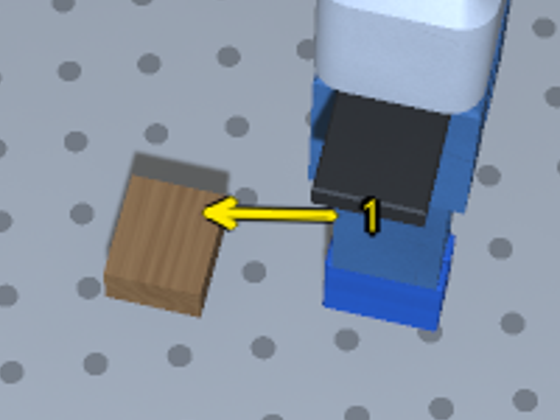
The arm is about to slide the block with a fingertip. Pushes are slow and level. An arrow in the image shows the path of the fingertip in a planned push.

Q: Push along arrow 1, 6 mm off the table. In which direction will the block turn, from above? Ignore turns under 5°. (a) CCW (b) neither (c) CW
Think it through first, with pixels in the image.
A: The push goes from (331, 215) to (209, 212).
In the image, it goes mostly left.
The center of mass is at (166, 246).
The push's line passes above the center of mass.
Pushing left, above the center of mass, turns it counterclockwise.
Answer: a
